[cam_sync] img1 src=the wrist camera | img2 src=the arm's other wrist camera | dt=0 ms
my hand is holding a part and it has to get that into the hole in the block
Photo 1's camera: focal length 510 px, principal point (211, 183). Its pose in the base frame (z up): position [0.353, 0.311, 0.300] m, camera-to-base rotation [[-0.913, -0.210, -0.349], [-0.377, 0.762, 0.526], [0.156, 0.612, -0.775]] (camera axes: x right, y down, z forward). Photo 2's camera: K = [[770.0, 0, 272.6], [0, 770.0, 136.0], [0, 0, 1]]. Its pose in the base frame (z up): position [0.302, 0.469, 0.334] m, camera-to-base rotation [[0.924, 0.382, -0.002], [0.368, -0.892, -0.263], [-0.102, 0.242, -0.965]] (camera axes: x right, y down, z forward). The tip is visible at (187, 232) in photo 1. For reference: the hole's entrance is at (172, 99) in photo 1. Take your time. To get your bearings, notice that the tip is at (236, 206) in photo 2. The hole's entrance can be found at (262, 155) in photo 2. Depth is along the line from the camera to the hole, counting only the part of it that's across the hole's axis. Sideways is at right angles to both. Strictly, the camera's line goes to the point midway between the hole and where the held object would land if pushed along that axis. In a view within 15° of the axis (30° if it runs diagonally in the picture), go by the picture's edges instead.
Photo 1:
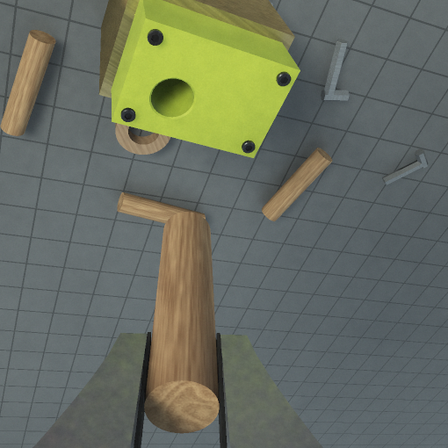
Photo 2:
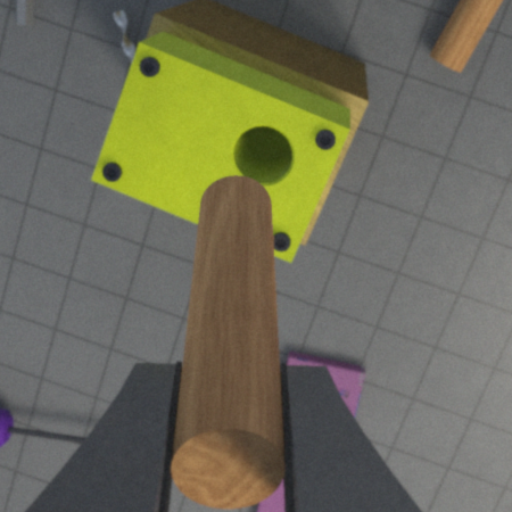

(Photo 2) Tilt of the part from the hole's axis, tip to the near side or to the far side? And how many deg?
8.3 degrees to the near side
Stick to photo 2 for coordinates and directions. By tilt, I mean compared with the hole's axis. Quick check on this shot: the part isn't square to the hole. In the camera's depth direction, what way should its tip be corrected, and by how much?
Away from the camera, 8.3°
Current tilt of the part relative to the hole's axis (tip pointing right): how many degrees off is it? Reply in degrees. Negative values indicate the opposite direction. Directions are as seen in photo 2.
-11.5
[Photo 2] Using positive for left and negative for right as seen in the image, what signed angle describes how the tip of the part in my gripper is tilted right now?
11.5°
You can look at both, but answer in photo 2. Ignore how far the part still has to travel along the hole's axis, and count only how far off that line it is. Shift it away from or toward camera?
Away
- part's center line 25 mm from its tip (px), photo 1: (185, 281)
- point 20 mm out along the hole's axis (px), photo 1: (177, 124)
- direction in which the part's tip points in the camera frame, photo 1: [-0.03, -0.44, 0.90]
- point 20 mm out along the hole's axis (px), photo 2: (254, 174)
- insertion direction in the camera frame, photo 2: [0.10, -0.24, 0.96]
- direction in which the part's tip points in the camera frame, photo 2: [-0.03, -0.44, 0.90]
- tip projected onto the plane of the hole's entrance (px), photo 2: (271, 128)
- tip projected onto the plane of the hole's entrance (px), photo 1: (167, 117)
